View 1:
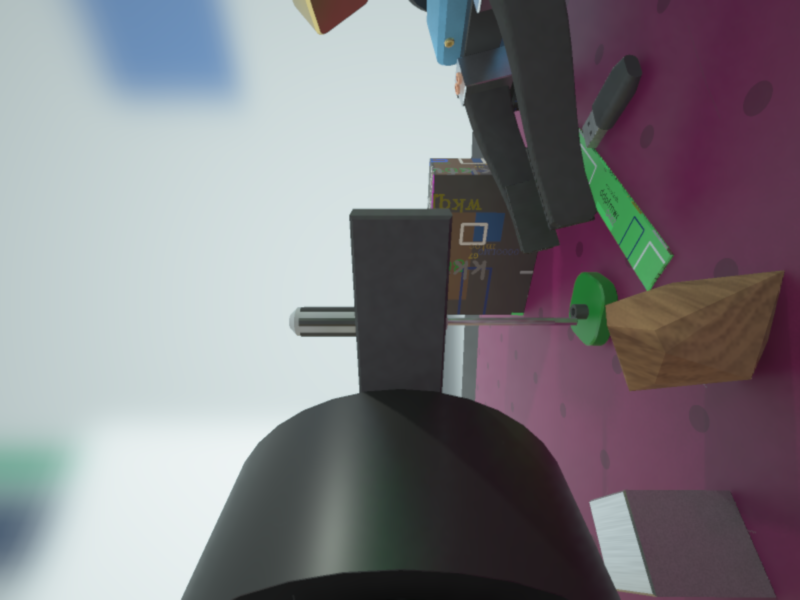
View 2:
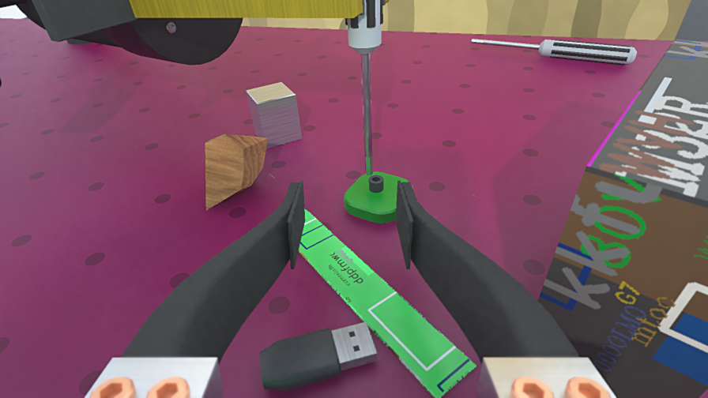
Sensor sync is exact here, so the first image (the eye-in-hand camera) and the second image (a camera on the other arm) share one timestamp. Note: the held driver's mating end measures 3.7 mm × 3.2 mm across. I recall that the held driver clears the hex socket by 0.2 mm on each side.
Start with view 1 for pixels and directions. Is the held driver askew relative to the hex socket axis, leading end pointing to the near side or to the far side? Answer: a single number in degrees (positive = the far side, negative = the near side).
0
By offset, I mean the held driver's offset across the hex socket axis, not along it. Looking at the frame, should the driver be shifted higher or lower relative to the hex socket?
Higher
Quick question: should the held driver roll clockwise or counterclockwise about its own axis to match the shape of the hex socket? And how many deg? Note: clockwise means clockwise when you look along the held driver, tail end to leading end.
Can't tell exactly from this view: somewhere between 31° clockwise and 1° clockwise. A closer look or another angle would help.
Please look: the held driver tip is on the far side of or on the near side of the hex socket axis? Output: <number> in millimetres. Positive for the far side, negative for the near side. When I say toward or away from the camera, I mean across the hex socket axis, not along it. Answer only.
-3
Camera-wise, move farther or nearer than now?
Farther
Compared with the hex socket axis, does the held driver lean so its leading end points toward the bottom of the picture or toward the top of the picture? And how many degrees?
0°
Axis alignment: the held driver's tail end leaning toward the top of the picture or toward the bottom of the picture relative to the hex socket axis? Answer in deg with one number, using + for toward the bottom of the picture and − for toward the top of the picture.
0
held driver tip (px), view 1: (576, 321)
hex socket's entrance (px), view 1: (573, 311)
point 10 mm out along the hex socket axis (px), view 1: (550, 311)
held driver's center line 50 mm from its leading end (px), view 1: (461, 321)
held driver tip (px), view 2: (369, 173)
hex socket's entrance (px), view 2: (376, 179)
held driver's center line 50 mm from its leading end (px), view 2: (365, 67)
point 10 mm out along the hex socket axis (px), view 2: (375, 160)
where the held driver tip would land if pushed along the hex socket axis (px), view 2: (369, 174)
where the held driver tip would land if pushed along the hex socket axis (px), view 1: (576, 321)
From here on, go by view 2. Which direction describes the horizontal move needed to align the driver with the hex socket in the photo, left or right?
Right
